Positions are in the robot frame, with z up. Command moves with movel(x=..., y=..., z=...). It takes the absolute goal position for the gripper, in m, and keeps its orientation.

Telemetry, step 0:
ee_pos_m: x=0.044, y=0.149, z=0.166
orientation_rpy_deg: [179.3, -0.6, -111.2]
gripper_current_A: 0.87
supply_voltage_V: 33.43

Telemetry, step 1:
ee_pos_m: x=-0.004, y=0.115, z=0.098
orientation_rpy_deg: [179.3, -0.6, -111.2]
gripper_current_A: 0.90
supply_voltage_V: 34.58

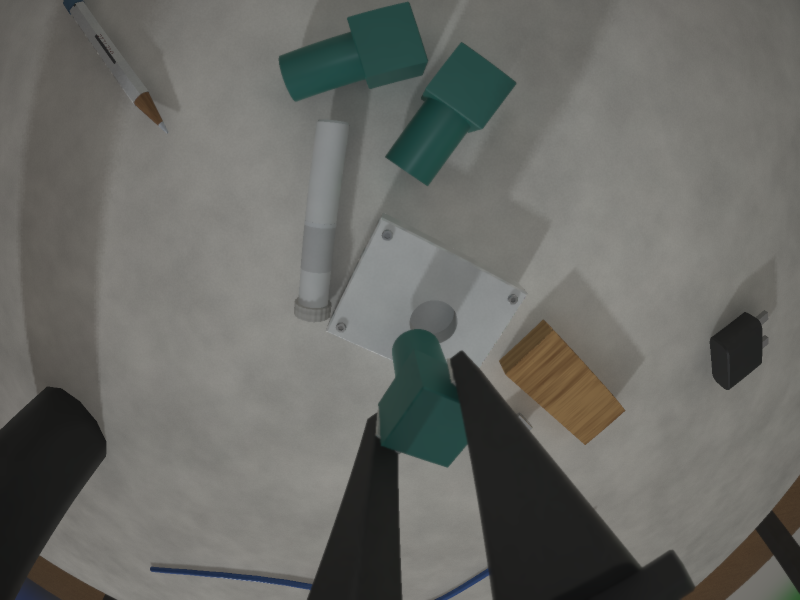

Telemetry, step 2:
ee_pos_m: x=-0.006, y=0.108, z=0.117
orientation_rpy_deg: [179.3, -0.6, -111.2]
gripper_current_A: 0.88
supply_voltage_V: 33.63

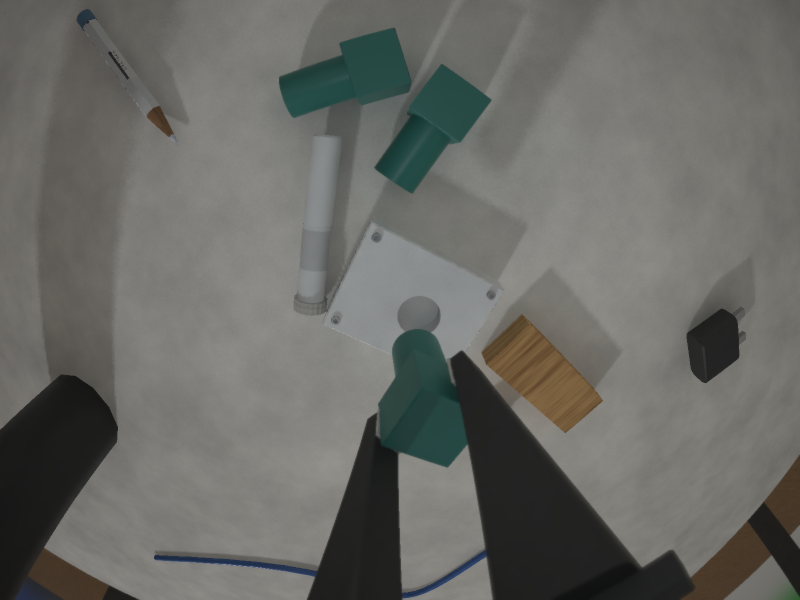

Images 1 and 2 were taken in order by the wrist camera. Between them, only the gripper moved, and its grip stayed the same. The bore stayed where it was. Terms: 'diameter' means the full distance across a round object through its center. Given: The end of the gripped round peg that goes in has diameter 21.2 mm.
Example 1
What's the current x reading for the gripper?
-0.006
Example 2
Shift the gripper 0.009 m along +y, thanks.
movel(x=-0.006, y=0.117, z=0.117)
